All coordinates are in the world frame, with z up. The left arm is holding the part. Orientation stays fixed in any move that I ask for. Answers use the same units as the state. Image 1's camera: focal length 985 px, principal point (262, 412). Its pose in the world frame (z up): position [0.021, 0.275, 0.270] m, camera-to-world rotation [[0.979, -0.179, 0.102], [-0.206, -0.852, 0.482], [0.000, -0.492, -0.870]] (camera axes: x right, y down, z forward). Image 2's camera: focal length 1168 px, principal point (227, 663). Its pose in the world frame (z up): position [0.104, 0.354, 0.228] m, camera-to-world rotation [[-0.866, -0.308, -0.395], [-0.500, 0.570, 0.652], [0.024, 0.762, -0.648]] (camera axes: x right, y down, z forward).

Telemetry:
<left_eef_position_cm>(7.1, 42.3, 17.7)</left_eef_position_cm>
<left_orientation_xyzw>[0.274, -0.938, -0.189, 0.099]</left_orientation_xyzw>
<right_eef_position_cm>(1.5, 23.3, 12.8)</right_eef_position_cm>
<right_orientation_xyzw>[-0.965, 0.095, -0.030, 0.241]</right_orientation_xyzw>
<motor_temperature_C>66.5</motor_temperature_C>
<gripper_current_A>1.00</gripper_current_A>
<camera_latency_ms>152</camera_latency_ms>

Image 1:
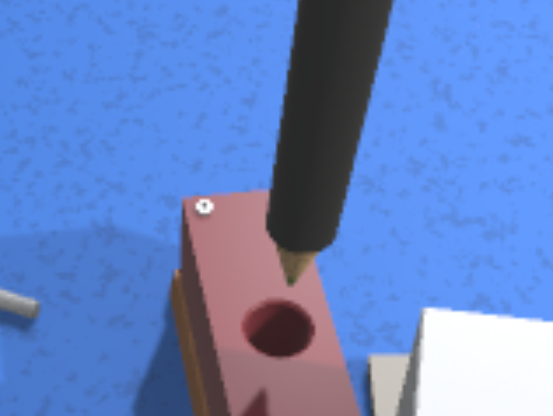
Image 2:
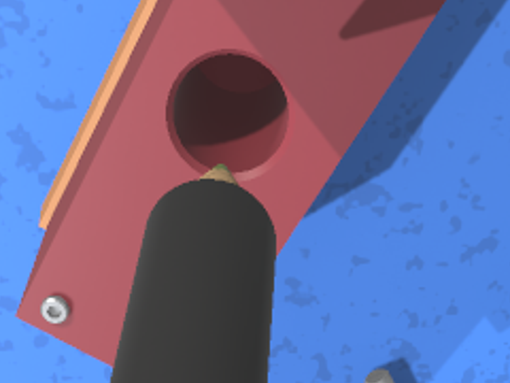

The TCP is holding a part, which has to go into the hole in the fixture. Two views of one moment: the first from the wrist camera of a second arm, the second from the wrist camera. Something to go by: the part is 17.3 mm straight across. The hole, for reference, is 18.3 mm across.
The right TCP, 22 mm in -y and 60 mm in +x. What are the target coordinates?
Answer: (7.5, 21.1, 12.8)
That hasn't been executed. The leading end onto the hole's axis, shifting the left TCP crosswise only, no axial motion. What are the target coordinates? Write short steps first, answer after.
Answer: Now at (7.1, 42.3, 17.7)
Move by (-0.1, 0.1, 0.0)
x: 7.1 - 0.1 = 7.0
y: 42.3 + 0.1 = 42.4
z: 17.7 + 0.0 = 17.7
Answer: (7.0, 42.4, 17.7)
